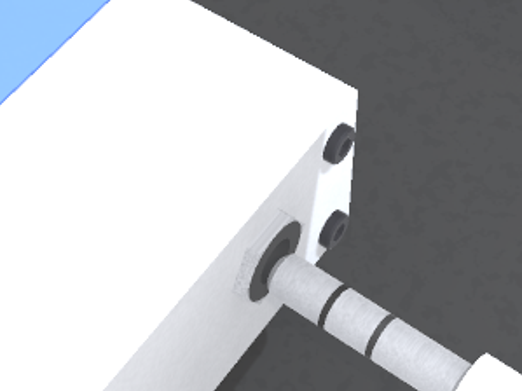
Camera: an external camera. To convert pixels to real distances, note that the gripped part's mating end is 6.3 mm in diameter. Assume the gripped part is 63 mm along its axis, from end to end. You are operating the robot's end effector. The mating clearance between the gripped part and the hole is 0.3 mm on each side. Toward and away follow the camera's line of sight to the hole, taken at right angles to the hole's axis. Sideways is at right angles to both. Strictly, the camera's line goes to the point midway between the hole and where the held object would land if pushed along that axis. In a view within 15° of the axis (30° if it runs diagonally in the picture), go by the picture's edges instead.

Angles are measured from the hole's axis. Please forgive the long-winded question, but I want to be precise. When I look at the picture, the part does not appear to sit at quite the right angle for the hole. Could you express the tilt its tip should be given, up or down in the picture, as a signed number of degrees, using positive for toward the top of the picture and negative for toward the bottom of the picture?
-2°
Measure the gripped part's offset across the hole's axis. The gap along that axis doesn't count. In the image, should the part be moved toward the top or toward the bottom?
Top
